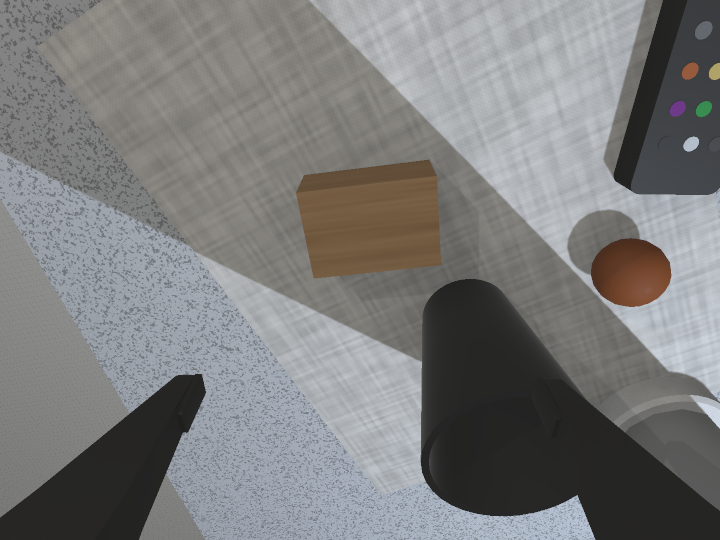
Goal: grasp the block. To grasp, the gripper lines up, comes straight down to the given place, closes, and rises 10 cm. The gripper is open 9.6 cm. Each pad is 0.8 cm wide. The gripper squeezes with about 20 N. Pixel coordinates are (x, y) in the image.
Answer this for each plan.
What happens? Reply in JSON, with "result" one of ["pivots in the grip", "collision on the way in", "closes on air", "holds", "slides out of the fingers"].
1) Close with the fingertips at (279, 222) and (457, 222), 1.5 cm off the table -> {"result": "holds"}
